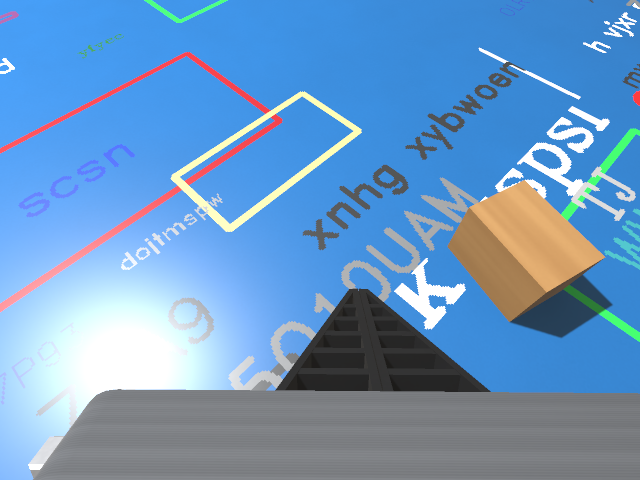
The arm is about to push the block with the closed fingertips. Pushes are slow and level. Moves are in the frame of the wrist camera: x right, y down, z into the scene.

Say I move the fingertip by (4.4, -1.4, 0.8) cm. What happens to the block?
It slides along with almost no turn.
